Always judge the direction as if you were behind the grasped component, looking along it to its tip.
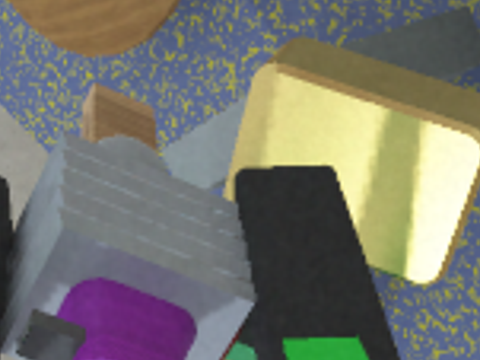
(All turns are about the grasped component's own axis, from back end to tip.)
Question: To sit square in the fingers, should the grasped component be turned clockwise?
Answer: No
